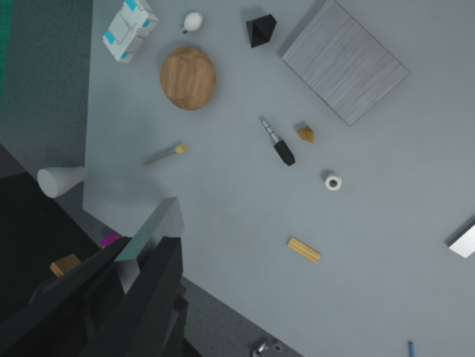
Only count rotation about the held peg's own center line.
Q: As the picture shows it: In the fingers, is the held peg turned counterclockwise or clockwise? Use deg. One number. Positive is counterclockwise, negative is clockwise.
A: 9
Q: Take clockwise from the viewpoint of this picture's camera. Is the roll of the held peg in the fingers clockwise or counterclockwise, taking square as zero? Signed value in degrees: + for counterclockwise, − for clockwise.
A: 9
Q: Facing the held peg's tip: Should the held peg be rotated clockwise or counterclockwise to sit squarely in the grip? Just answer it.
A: Counterclockwise
